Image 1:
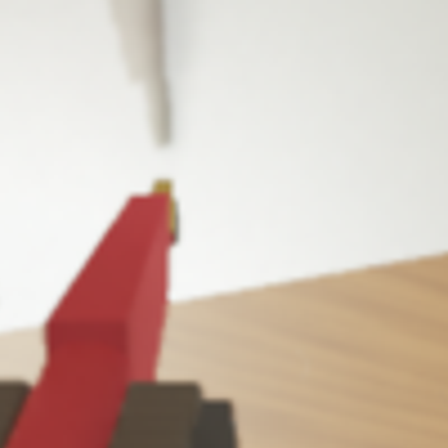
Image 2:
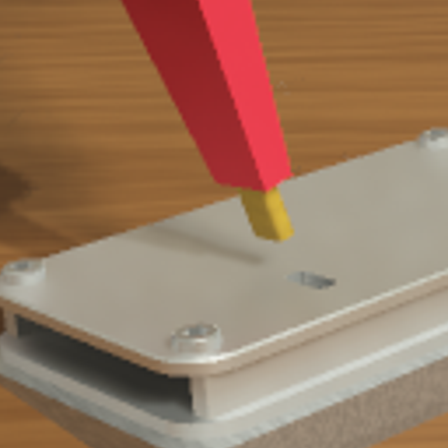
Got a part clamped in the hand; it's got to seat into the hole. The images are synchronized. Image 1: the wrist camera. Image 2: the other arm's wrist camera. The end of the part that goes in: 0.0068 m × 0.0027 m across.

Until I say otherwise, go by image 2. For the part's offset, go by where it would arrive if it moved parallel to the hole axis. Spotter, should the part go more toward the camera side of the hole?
Yes

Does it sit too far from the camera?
Yes.

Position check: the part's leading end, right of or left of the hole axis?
Left

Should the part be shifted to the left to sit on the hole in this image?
No

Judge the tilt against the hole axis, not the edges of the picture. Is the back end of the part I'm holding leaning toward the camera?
Yes.

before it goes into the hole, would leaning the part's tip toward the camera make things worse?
no

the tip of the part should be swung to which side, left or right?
left

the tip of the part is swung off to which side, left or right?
right
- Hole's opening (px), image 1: (166, 222)
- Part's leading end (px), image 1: (164, 200)
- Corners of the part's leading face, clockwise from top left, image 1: (152, 174), (174, 175), (176, 226), (154, 226)
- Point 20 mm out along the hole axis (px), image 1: (181, 328)
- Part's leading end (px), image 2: (274, 234)
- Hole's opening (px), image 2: (310, 279)
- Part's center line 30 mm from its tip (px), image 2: (193, 22)
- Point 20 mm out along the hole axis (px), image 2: (298, 129)
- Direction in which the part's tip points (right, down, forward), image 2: [0.31, 0.80, 0.51]
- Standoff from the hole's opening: 4.9 mm
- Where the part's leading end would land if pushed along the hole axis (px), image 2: (277, 270)
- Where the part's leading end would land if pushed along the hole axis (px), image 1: (161, 178)
